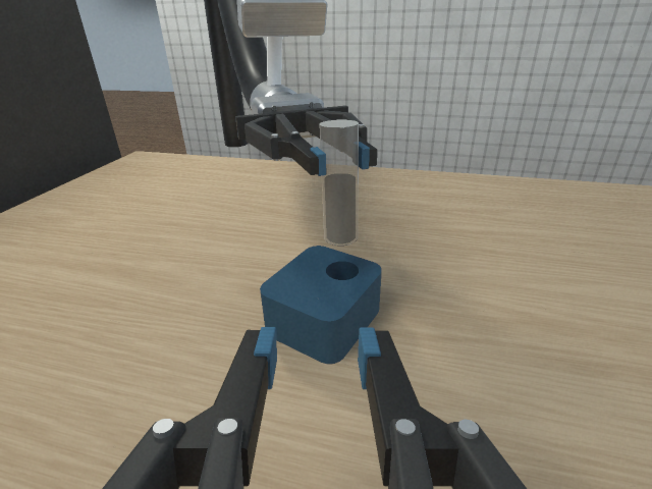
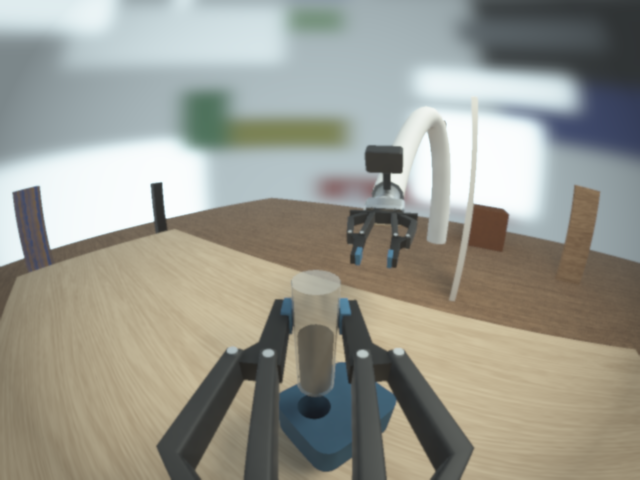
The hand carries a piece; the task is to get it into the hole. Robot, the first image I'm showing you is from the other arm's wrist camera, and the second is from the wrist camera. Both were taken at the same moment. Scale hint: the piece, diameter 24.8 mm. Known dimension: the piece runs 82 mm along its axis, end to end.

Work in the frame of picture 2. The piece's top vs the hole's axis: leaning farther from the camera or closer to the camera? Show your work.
If it were straight, the piece would be seen about 40° from end-on
It's seen about 37° from end-on
Its top leans 40 - 37 = 3° closer to the camera, so its tip points farther from the camera
Answer: closer
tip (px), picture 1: (341, 238)
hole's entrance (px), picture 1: (342, 270)
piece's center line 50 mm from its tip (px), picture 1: (339, 172)
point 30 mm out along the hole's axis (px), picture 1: (342, 236)
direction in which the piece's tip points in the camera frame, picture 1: [0.04, 0.89, 0.46]
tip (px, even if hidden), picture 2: (315, 383)
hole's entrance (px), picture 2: (314, 406)
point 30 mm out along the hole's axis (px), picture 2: (314, 382)
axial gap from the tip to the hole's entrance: 28.6 mm
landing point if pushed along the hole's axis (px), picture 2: (315, 405)
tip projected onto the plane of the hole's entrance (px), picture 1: (341, 270)
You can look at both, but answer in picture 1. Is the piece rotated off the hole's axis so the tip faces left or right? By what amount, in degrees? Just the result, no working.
right, 1°
